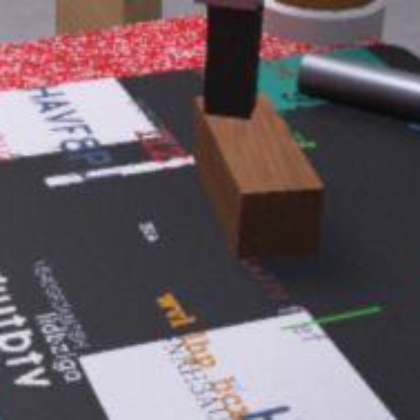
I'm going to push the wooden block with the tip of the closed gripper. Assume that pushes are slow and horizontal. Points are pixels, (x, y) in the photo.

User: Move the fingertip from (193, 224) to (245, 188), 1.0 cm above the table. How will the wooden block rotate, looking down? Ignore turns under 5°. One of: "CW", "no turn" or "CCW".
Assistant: CCW
